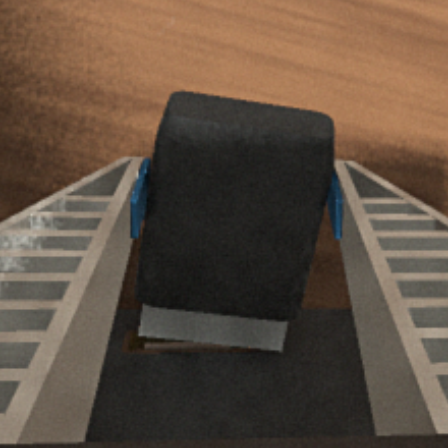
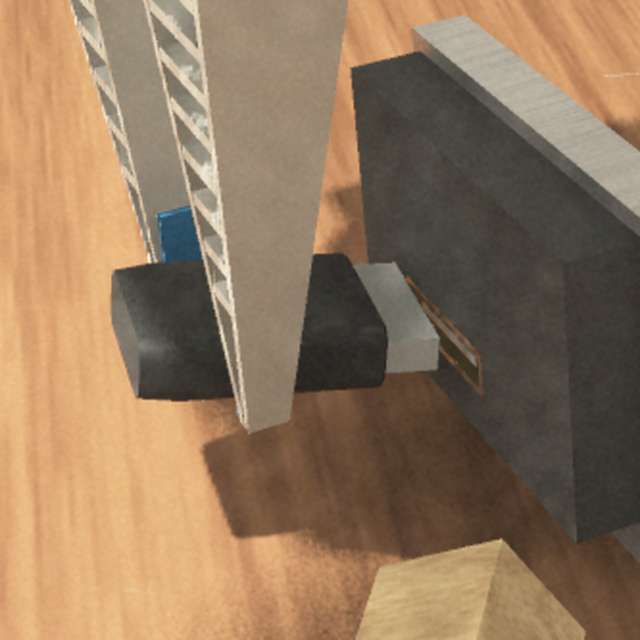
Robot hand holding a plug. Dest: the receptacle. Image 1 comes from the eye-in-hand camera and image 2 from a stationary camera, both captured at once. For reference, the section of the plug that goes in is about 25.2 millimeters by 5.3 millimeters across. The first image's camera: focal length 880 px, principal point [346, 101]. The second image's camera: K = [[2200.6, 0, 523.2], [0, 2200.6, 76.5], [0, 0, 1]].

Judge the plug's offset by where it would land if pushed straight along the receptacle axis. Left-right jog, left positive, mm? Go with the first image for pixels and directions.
1.9 mm
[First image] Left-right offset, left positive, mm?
-1.9 mm
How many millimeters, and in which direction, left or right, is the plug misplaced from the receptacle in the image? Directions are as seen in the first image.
1.9 mm, right
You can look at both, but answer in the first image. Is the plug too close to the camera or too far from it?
Too close
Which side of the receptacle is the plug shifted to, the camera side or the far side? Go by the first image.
The camera side, 3.6 mm.
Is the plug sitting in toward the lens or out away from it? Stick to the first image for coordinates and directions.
in
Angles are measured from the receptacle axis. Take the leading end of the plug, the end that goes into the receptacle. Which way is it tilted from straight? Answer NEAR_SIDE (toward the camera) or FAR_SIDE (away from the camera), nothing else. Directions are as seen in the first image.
FAR_SIDE
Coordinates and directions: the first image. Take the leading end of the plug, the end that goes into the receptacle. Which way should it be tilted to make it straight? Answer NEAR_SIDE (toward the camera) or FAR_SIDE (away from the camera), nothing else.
NEAR_SIDE
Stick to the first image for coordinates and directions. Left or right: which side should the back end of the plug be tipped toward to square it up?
Left
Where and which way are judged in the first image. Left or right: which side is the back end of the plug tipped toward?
Right
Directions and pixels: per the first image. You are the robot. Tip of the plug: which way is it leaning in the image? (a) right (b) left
b
